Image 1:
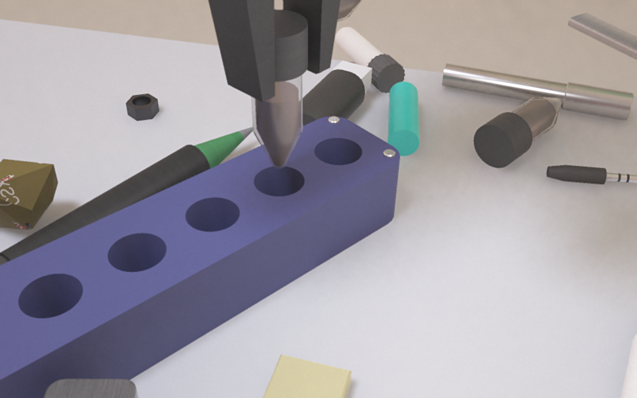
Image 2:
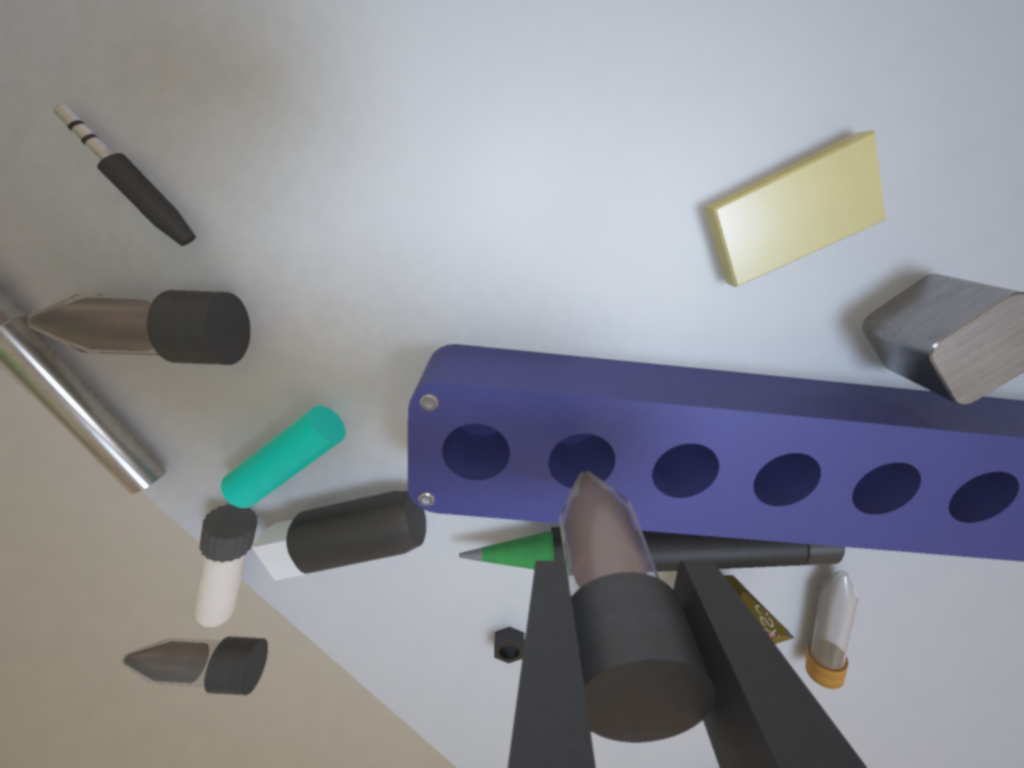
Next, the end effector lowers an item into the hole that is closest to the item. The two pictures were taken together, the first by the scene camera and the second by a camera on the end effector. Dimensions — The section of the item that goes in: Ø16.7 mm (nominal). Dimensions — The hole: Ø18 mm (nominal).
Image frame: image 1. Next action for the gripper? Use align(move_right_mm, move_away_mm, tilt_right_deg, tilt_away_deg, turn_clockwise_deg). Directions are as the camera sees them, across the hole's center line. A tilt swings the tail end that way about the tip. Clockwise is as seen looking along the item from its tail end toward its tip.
align(0.0, 0.0, 0, 0, 0)
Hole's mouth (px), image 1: (279, 180)
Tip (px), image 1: (278, 165)
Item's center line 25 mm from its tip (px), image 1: (276, 102)
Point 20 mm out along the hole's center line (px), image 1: (278, 133)
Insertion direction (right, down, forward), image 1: [-0.01, 0.78, 0.62]
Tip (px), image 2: (585, 477)
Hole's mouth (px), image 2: (581, 462)
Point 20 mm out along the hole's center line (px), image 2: (594, 513)
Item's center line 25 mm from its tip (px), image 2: (605, 554)
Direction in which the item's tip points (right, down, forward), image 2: [-0.01, -0.42, 0.91]
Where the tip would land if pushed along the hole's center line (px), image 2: (581, 462)
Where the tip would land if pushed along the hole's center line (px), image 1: (279, 180)
